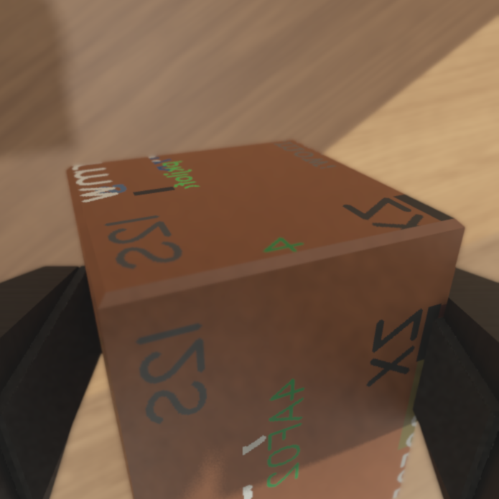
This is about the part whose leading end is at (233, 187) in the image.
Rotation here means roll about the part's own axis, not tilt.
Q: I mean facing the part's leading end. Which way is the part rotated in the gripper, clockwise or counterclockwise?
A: Counterclockwise
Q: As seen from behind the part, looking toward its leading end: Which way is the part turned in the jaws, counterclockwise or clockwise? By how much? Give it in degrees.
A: Clockwise, 23°
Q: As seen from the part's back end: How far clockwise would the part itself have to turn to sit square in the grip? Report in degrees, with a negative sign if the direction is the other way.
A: -23
